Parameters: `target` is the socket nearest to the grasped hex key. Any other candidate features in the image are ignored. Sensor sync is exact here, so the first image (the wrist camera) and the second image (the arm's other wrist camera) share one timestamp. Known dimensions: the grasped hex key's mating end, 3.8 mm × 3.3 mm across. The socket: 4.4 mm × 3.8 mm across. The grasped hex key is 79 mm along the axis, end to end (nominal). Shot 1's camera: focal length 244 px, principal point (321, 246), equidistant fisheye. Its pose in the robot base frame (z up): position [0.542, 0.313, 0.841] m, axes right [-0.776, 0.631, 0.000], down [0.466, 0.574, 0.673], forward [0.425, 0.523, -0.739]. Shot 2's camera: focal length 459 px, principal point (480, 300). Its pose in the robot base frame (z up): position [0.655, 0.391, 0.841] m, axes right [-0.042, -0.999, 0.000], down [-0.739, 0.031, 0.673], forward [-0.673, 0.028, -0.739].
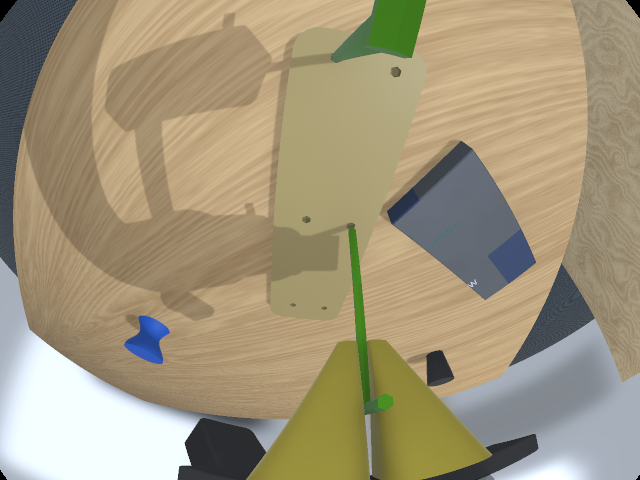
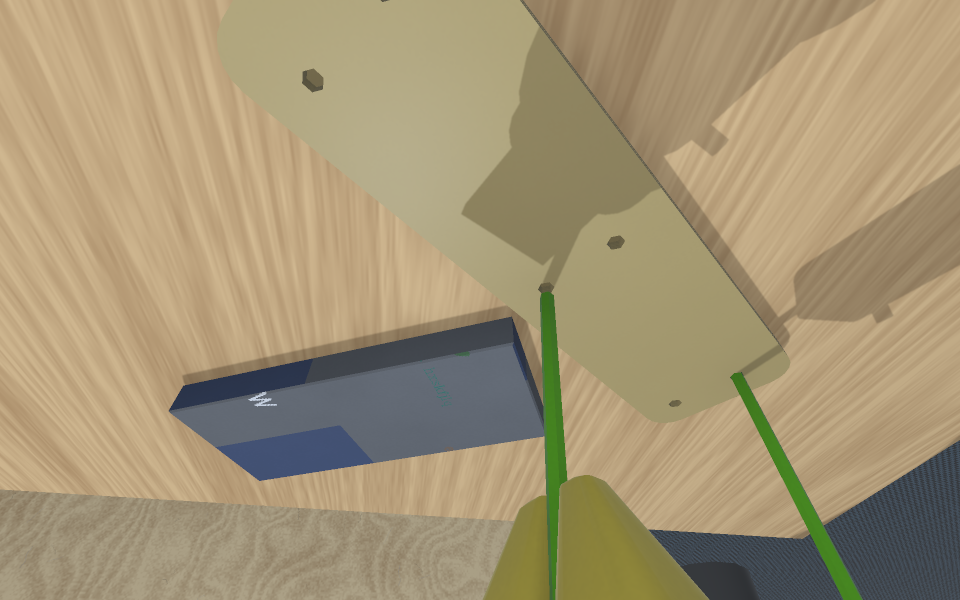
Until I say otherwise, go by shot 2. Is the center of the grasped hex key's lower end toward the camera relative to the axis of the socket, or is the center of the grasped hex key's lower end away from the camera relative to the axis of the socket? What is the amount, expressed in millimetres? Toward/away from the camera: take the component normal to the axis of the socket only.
away, 0.1 mm
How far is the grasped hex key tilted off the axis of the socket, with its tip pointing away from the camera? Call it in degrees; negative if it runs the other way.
5.2
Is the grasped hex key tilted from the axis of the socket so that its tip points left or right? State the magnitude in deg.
right, 3.7 deg
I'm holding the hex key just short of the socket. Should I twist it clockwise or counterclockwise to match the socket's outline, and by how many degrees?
Clockwise, 9.9 degrees.
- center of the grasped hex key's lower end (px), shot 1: (351, 230)
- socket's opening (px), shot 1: (350, 225)
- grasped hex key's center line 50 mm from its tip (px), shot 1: (360, 332)
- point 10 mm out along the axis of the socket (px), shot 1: (352, 239)
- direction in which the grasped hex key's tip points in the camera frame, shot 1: [0.01, -0.75, 0.66]
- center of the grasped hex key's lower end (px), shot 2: (546, 296)
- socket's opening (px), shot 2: (546, 288)
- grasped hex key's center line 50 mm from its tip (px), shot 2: (556, 471)
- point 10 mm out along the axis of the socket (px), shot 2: (550, 314)
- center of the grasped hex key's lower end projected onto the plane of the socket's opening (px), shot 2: (545, 288)
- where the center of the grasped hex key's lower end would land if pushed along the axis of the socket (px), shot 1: (351, 226)
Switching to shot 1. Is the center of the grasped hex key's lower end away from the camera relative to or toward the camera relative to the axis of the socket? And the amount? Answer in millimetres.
away, 0.1 mm
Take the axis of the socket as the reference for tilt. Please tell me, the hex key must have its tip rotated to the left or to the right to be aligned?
To the left.
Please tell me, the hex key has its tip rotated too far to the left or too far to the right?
Too far to the right.
